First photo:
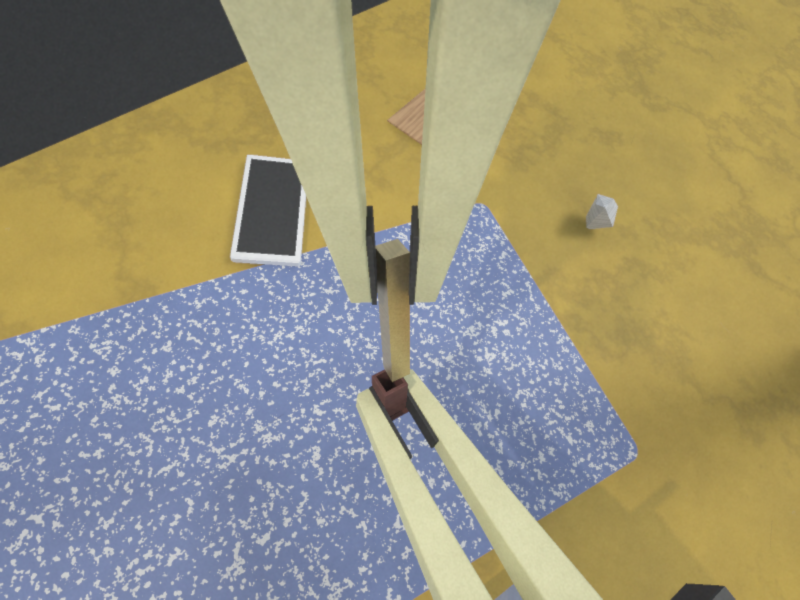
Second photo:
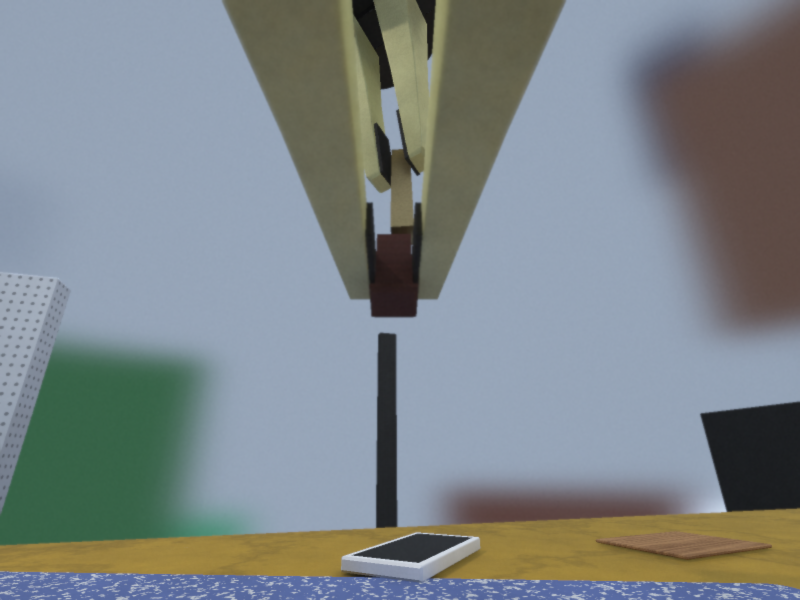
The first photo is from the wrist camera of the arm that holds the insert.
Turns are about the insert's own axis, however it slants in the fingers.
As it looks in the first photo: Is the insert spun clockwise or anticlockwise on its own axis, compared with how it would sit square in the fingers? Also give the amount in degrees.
26° anticlockwise
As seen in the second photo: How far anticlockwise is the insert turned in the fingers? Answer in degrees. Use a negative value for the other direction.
-26
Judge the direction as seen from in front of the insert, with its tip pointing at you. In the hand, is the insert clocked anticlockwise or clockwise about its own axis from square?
clockwise
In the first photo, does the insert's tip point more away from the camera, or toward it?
away
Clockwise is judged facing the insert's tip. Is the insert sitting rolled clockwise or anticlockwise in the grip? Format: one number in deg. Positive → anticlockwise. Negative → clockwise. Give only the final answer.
-26
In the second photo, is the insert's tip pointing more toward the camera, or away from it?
toward
